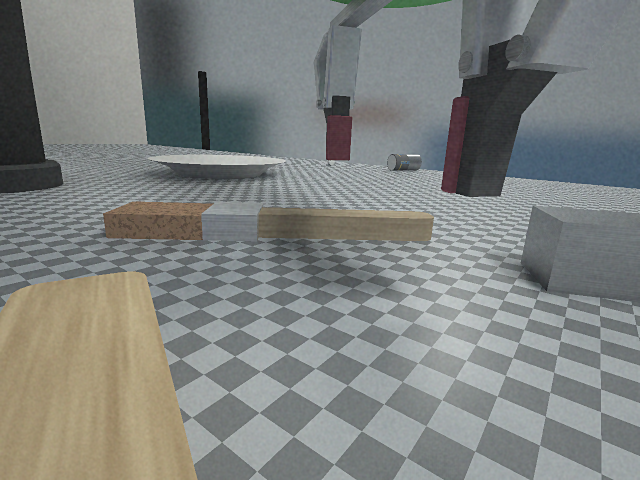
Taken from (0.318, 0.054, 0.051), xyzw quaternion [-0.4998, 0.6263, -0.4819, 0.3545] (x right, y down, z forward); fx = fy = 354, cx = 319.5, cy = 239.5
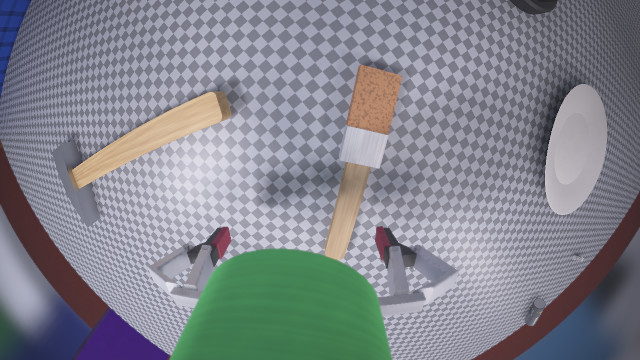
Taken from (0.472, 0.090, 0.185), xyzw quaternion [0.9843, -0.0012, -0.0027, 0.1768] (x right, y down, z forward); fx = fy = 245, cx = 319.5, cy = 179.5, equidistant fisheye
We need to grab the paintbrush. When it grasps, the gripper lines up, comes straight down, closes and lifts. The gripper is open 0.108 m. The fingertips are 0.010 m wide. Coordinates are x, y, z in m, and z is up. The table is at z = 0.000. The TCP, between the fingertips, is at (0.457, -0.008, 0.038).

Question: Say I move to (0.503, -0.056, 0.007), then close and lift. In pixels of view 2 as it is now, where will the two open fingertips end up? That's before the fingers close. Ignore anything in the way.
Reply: (296, 260) and (409, 256)

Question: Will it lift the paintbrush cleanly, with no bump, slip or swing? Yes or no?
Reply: No
